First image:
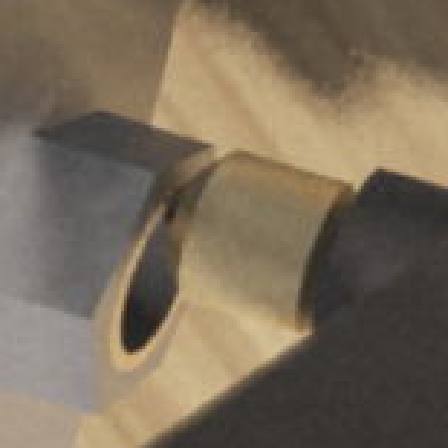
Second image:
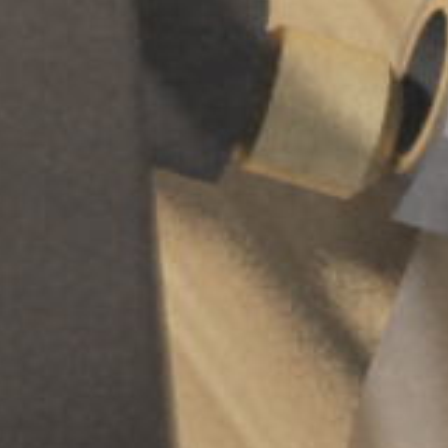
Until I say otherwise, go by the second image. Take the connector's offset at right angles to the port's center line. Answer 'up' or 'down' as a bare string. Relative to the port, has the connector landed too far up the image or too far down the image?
down

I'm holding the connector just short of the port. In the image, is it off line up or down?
down

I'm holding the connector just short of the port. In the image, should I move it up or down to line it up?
up

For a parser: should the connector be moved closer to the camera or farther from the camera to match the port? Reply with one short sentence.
It should be moved closer to the camera.
